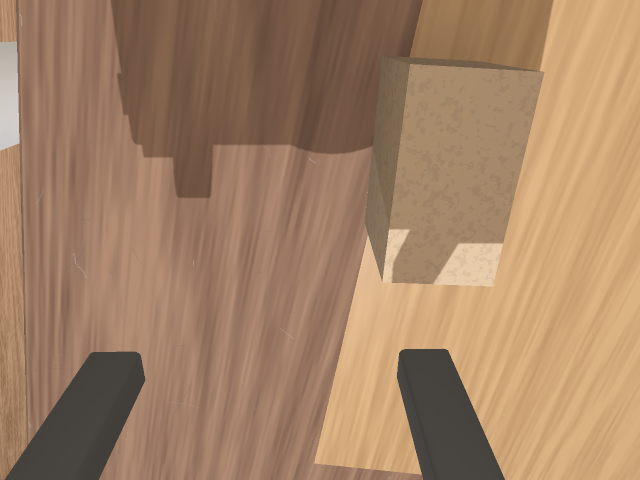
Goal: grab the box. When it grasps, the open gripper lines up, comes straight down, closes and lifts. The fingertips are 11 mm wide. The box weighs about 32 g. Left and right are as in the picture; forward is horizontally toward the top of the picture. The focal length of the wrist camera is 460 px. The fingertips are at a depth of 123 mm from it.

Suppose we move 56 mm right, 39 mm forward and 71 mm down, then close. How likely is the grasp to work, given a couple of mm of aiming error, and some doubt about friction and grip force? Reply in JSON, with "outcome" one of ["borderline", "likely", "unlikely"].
{"outcome": "likely"}

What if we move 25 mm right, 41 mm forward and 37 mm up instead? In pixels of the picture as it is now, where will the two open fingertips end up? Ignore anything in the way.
[190, 302] and [611, 300]

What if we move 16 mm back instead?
[154, 408] and [392, 405]
